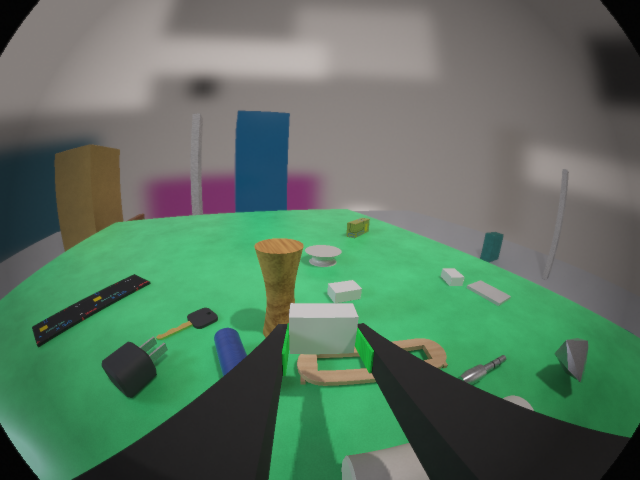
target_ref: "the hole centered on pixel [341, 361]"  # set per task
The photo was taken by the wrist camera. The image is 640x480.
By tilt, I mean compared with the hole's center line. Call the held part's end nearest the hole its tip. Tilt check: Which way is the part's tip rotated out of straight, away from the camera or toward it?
The tip is rotated 4° toward the camera.
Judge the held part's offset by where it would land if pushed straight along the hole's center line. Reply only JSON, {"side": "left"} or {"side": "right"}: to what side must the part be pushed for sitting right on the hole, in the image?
{"side": "right"}
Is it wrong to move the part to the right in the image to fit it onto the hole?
No
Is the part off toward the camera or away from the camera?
toward the camera
